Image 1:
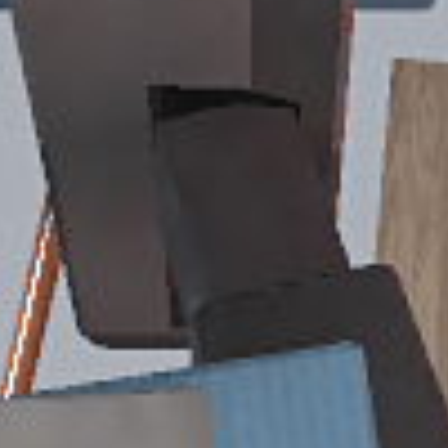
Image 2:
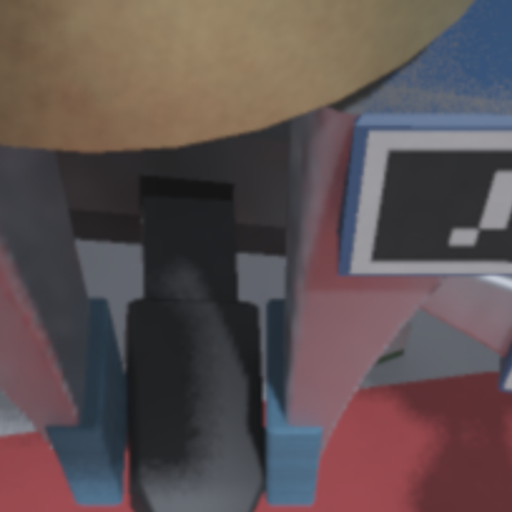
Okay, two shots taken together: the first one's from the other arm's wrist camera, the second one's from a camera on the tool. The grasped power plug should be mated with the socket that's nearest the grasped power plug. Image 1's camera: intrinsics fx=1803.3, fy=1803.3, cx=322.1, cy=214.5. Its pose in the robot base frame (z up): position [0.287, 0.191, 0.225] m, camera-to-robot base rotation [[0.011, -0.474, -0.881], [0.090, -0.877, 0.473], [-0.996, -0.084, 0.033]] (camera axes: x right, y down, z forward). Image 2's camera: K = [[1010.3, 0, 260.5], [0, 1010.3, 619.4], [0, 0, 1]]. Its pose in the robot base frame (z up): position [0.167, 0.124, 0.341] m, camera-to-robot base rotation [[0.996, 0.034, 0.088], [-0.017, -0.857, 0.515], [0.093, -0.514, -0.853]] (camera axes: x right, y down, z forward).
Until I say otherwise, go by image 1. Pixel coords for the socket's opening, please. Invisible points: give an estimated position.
[225, 136]

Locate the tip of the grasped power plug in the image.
[223, 158]

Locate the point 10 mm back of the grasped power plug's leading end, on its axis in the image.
[258, 265]

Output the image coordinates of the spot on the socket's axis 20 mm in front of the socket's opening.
[219, 375]

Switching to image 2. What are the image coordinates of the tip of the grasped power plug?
[185, 216]

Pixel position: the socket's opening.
[185, 208]

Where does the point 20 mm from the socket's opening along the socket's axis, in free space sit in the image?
[182, 306]

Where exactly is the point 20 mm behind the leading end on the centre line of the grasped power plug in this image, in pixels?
[190, 337]

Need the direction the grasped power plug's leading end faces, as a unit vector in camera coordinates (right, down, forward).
[-0.05, -0.99, 0.15]

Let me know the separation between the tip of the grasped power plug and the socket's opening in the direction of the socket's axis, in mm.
1.9 mm

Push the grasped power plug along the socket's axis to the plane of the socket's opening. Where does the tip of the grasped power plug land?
[186, 207]

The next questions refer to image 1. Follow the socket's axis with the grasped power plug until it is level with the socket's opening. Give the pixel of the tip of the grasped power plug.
[223, 136]

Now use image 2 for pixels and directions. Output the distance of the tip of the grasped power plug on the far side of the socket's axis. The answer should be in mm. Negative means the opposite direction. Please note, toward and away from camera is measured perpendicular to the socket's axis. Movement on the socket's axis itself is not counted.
-0.1

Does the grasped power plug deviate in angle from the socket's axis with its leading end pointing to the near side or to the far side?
Near side

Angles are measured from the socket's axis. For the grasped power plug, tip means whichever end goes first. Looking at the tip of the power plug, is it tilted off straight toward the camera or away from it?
Toward

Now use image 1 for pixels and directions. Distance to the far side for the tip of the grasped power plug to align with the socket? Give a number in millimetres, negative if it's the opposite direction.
0.0
